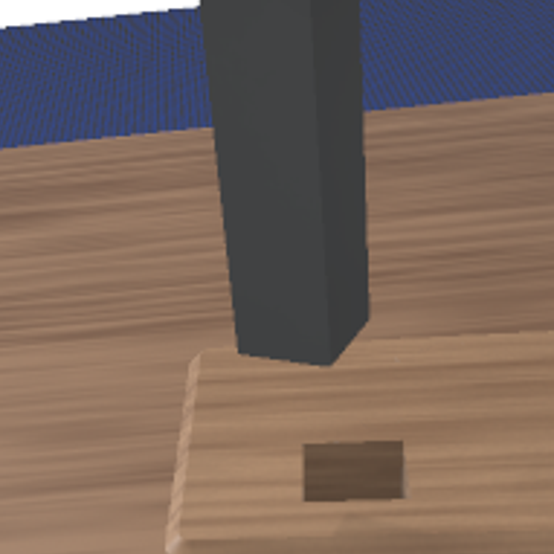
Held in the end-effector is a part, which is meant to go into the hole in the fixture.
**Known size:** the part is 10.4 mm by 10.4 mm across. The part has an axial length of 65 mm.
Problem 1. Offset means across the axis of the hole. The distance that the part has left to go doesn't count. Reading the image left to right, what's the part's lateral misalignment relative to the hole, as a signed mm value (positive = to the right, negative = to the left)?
-5.2 mm
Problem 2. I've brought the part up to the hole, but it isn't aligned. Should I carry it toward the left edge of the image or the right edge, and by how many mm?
The right edge, 5.2 mm
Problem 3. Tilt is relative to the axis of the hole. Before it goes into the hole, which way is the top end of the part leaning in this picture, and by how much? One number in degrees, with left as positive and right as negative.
2°
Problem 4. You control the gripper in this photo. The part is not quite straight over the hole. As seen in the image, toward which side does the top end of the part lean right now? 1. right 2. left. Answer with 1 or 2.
2
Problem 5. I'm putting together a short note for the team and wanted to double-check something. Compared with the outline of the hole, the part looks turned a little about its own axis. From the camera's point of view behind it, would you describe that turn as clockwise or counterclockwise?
Clockwise
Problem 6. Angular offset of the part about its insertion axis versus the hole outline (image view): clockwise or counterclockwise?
clockwise
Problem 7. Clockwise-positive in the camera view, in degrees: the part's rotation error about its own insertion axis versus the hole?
25°
